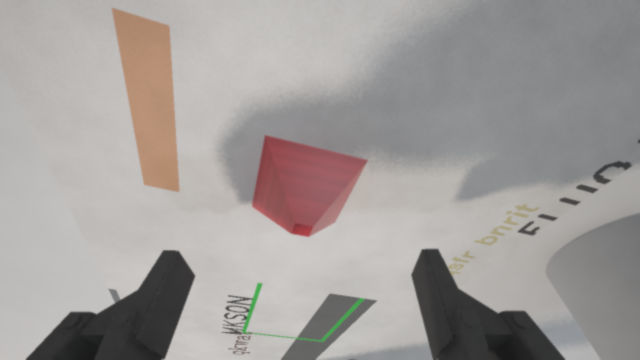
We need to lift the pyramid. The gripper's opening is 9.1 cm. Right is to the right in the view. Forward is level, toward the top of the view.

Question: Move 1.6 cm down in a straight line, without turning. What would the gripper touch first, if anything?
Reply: Nothing
